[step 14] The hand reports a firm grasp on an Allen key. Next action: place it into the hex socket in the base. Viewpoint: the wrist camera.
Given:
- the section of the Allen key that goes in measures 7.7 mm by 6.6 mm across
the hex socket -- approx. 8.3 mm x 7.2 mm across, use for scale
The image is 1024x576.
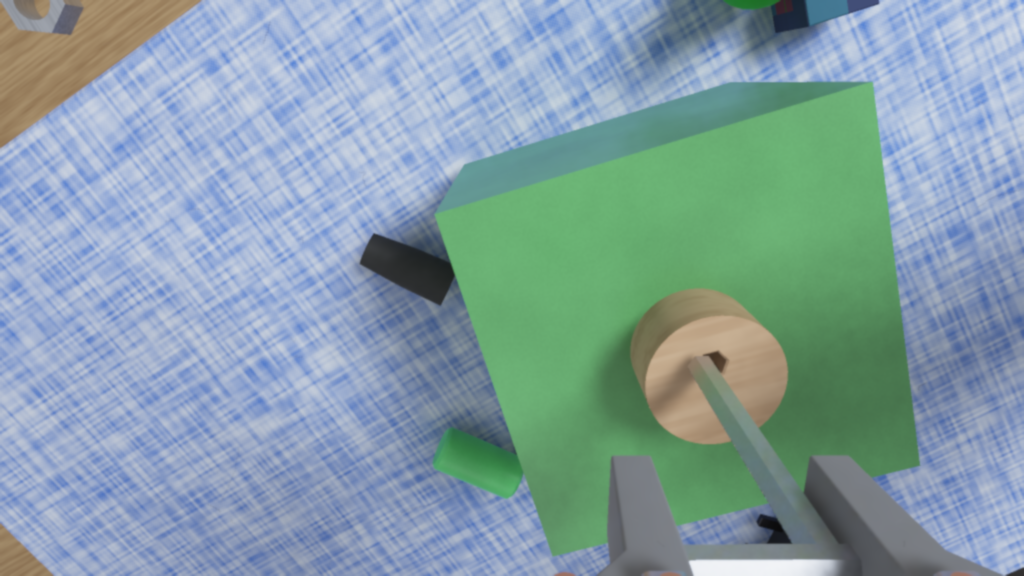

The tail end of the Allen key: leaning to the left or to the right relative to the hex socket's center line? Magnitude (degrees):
0.4° right

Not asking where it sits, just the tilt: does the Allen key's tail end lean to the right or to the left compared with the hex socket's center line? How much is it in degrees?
0.4° right

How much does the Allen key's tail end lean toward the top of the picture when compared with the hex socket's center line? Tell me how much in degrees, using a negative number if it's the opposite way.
-1.5

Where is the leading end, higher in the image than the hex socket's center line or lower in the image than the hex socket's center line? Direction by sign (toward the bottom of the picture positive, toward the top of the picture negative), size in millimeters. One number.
-0.7

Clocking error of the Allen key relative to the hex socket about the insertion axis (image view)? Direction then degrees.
CW 16.9 deg

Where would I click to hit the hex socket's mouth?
[713, 364]

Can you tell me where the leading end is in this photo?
[700, 365]

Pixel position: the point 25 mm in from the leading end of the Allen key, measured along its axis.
[728, 409]

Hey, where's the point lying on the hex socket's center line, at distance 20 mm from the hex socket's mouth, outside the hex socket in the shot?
[736, 396]

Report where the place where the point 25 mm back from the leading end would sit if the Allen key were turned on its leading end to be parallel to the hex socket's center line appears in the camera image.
[728, 407]

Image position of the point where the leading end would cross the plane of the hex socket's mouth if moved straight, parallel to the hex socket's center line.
[698, 362]
